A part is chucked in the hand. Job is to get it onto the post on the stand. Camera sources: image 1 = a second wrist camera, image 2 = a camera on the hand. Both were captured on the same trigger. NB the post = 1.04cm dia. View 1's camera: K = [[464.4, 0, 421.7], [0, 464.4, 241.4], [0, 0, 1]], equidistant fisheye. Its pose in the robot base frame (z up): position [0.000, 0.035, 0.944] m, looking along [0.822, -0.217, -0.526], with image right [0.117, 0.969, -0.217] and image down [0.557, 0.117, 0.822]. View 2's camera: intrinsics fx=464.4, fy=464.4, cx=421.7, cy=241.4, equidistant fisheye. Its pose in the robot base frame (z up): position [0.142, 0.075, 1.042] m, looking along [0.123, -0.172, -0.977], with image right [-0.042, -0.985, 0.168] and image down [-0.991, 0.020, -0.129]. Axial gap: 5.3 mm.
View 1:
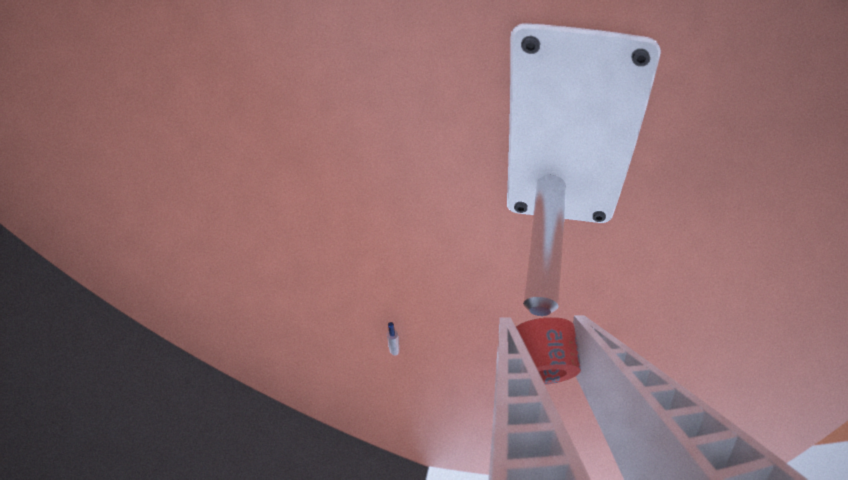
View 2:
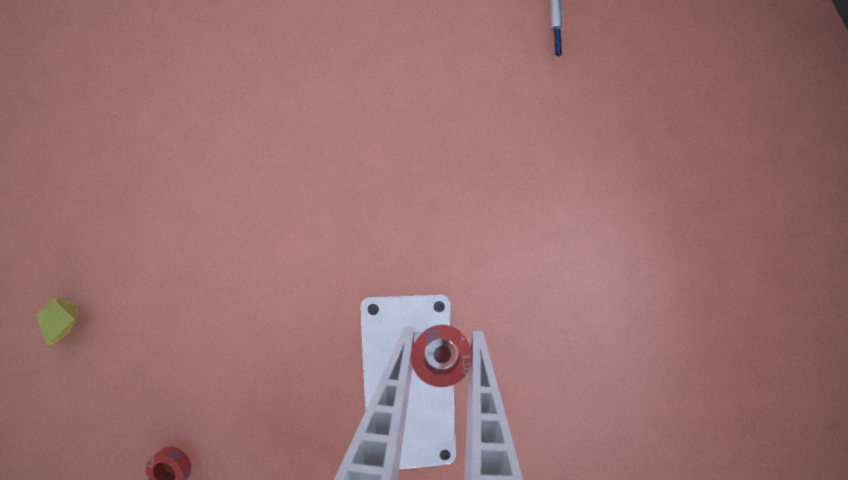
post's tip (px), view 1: (540, 311)
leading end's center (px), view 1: (541, 330)
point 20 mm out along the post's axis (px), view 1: (532, 376)
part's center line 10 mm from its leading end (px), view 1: (545, 363)
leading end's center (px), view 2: (441, 352)
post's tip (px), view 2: (442, 354)
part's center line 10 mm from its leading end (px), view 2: (441, 355)
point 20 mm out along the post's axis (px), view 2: (456, 361)
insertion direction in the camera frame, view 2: [-0.17, 0.13, 0.98]
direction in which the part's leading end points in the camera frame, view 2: [0.05, 0.13, 0.99]
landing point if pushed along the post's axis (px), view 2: (438, 350)
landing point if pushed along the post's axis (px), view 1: (543, 314)

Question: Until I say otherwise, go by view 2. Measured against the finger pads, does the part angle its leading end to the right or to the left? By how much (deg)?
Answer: 0.0 deg

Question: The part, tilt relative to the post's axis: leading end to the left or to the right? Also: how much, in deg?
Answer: right, 12.6 deg

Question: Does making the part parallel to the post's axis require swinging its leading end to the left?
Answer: yes

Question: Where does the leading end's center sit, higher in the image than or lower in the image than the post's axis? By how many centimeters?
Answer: higher, 0.14 cm

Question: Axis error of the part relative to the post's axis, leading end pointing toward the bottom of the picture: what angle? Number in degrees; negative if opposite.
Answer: -0.1

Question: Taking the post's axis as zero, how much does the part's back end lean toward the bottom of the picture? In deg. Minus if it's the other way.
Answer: 0.1

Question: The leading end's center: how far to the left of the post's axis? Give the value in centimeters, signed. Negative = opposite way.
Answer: 0.13

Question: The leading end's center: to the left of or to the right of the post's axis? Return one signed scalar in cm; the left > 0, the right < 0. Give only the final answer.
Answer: 0.13
